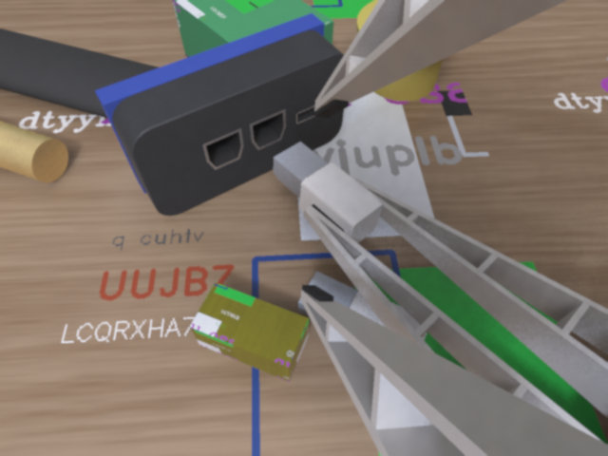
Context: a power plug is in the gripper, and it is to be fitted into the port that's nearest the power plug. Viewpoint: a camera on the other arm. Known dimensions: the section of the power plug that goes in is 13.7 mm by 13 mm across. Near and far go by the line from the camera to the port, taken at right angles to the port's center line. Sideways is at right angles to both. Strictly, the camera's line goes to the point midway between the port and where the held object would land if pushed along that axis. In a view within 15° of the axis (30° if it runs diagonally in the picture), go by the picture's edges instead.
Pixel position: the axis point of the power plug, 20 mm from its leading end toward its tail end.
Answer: [321, 190]

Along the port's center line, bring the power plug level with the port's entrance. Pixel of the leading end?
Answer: [262, 133]

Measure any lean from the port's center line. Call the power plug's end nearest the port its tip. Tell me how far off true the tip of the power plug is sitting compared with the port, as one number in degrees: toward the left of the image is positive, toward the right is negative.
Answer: 8°

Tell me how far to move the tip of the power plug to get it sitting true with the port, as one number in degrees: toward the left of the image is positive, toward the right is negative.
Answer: -8°

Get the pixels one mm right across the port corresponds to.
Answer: 2.4

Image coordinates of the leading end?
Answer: [286, 161]

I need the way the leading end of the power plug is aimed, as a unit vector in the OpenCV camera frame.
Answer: [-0.68, -0.62, 0.40]

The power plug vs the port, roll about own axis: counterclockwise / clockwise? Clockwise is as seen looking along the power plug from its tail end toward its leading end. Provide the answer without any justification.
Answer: clockwise

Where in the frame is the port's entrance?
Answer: [268, 131]

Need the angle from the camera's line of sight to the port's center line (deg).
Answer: 50

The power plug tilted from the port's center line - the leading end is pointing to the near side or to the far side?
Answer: near side

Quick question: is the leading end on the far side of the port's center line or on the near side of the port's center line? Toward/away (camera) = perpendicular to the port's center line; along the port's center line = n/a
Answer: near side

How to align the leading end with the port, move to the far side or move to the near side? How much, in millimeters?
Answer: 1.3 mm to the far side
